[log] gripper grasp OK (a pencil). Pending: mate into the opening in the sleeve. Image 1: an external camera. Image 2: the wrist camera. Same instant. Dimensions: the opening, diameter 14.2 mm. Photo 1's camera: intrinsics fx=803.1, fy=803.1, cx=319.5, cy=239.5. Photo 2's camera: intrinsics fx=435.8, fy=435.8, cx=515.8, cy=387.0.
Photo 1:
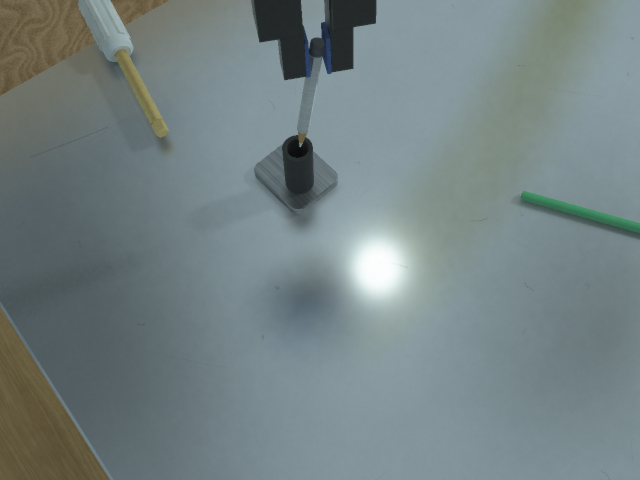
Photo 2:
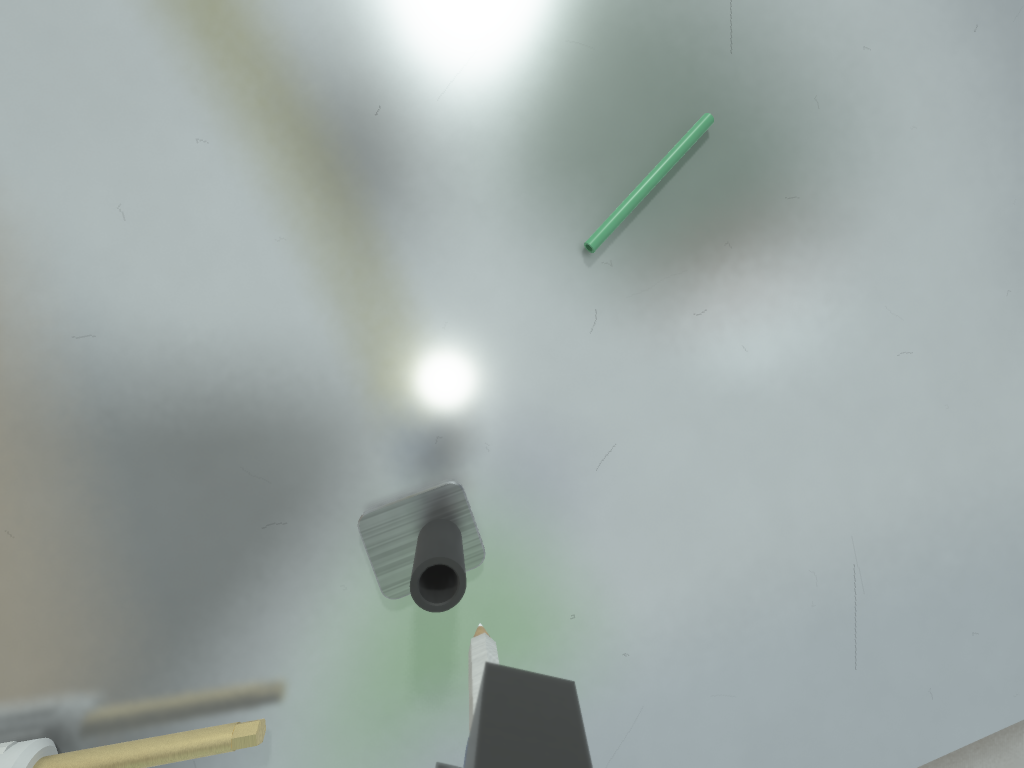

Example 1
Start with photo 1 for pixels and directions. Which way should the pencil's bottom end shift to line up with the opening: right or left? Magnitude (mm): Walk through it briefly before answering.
Leading end at (300, 146), opening at (297, 148)
Gap along the axis ≈ 23.1 mm
Pushed straight in, it lands at (301, 165)
Its miss has a component of 2.8 px right
Scale that way ≈ 1.52 px/mm
Offset = 2.8 / 1.52 = 1.8 mm
=> 1.8 mm left
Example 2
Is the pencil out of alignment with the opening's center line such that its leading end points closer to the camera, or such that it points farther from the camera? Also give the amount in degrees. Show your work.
If it were straight, the pencil would be seen about 32° from end-on
It's seen about 39° from end-on
Its rear end leans 39 - 32 = 7° farther from the camera, so its leading end points closer to the camera
=> 7° closer
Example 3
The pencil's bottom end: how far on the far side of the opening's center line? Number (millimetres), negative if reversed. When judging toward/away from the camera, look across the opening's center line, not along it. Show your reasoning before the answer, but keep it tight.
Photo 1: leading end at (300, 146), opening at (297, 148)
Photo 2: leading end at (480, 624), opening at (438, 584)
Let g be the gap along the axis, d the offset away from photo 1's camera, and s the offset to the right in photo 1
s ≈ 1.8 mm
In photo 1 it looks 0.9 mm out along the axis: 0.53 g + 0.85 d = 0.9
In photo 2 it looks 12.0 mm out along the axis: 0.42 g - 0.29 d - 0.86 s = 12.0
Solving: g = 23.1 mm, d = -13.3 mm
=> -13.3
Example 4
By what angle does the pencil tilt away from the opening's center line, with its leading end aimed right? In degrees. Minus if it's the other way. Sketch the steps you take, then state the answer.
Leading end at (300, 146)
50 mm back along its center line: (309, 92)
If it were straight, that would be at (297, 99)
The difference has a component of 12.5 px right
At about 1.75 px/mm, that's 12.5 / 1.75 = 7.1 mm
Its rear end leans asin(7.1 / 50) = 8° that way, so its leading end points left
=> -8
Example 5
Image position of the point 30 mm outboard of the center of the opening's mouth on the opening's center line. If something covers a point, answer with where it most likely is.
(295, 122)
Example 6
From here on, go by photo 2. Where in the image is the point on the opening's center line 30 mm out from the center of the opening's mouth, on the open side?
(436, 631)
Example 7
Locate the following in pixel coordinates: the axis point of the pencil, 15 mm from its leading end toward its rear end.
(481, 645)
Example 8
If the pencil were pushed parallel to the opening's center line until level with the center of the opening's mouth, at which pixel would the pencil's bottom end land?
(475, 590)
